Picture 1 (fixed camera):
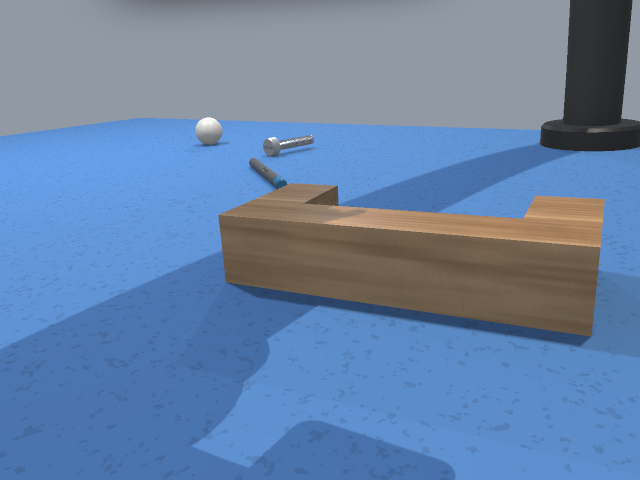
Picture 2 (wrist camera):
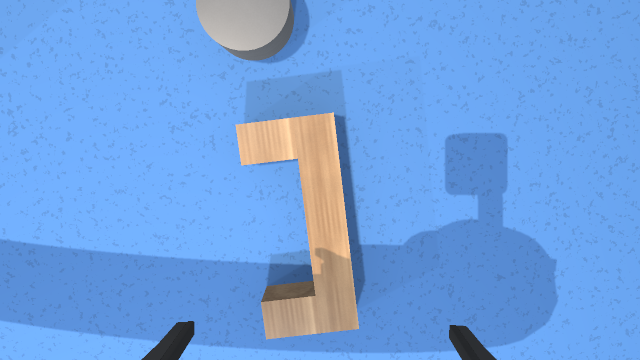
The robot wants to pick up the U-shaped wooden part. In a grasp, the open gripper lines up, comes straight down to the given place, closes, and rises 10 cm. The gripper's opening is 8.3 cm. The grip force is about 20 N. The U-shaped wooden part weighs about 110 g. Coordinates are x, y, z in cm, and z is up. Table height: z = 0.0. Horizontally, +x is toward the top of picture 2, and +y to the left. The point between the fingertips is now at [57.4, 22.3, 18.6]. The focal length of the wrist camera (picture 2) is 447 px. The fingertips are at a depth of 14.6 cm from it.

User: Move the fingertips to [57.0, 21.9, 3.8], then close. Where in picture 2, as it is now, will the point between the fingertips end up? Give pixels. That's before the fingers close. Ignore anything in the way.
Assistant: [328, 234]

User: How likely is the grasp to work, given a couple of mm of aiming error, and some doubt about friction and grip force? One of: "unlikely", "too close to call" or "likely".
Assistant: unlikely

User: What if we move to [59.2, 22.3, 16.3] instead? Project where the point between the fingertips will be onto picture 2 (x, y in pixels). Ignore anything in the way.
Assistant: [321, 255]

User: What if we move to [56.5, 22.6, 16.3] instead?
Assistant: [312, 326]
